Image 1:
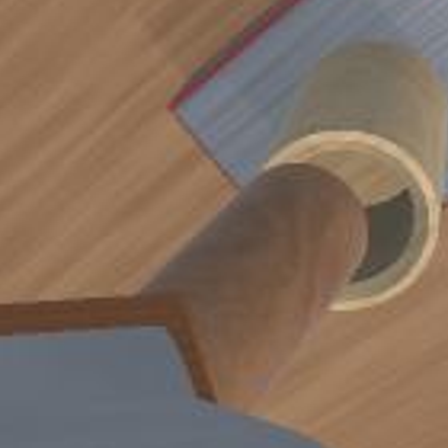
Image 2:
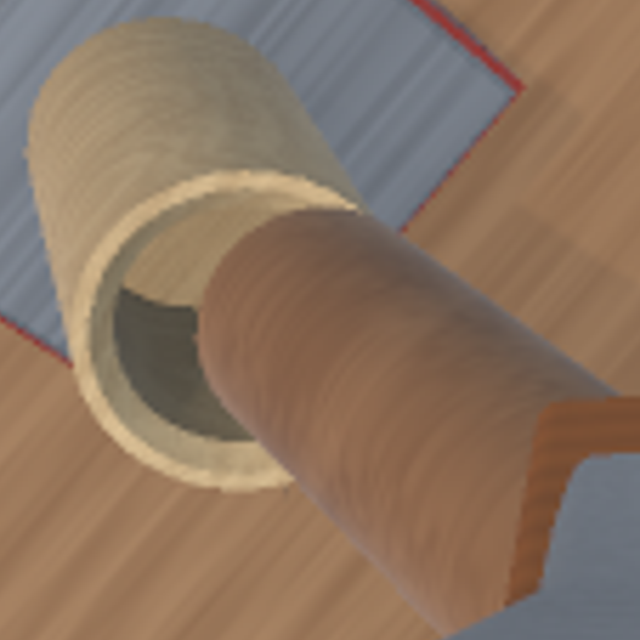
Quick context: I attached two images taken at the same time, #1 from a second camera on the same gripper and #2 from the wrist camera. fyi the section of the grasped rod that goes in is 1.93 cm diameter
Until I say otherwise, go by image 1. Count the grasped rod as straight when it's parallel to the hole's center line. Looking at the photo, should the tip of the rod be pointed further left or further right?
It should be pointed further left.
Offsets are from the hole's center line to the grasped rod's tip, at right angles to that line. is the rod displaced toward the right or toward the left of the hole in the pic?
toward the left
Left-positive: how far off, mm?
5.0 mm
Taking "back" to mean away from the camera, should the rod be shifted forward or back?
forward
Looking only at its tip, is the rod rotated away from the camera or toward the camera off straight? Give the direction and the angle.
Toward the camera, 3°
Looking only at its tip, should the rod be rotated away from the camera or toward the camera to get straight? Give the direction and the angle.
Away from the camera, 3°
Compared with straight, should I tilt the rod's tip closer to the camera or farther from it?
Farther from the camera.
